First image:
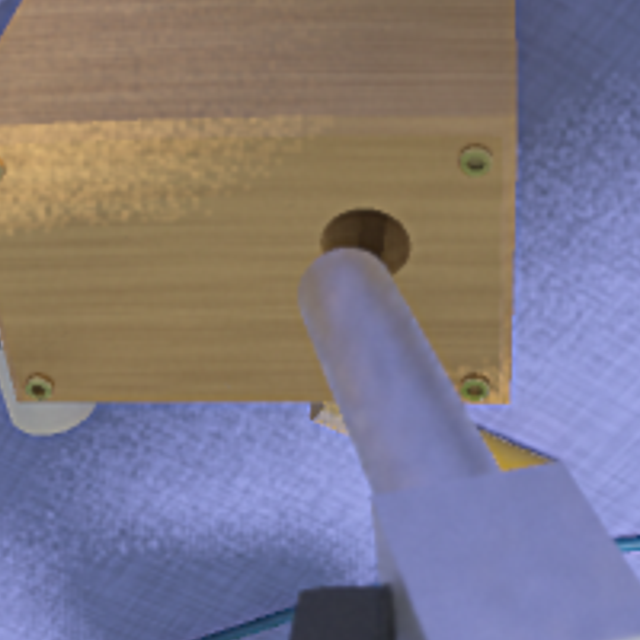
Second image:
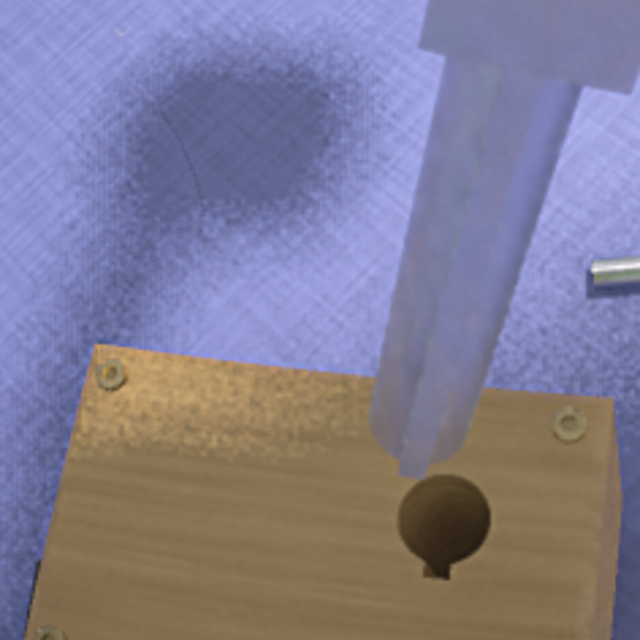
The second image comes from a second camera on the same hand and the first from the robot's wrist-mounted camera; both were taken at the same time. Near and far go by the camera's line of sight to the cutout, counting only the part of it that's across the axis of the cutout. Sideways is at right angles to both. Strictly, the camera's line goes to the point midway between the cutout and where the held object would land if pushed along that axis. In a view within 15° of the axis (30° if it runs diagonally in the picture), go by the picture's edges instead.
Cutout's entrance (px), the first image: (365, 245)
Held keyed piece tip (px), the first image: (344, 293)
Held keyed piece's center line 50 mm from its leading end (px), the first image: (433, 478)
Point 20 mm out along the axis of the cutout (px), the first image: (354, 333)
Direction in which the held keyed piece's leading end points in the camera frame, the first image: [-0.25, -0.50, 0.83]
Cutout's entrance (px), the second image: (443, 519)
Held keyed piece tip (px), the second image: (418, 421)
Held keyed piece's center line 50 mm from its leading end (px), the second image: (496, 134)
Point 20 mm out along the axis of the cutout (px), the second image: (418, 476)
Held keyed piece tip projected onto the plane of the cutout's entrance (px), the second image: (444, 470)
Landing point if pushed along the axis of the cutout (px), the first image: (356, 205)
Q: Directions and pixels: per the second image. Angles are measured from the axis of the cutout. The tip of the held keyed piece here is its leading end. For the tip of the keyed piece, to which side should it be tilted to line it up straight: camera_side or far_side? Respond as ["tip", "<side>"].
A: ["tip", "far_side"]
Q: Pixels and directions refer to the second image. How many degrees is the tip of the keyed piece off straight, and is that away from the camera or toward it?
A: 3.3°, toward the camera
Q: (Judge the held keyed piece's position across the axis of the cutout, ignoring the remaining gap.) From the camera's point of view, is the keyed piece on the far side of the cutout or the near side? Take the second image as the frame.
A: The far side
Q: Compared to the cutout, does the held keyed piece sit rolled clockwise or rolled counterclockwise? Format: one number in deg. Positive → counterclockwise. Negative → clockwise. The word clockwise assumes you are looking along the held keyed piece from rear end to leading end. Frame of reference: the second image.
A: 1.9
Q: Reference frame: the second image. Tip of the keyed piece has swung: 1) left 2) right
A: 1
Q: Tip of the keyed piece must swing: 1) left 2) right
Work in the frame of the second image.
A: 2
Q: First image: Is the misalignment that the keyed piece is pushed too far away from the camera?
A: No
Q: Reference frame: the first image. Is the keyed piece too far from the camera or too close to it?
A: Too close to the camera, by 6.7 mm.
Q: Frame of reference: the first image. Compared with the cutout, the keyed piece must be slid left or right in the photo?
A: Right
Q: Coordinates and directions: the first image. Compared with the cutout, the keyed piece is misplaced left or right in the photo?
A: Left
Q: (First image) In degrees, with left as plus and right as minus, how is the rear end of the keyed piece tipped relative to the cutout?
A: -12.7°
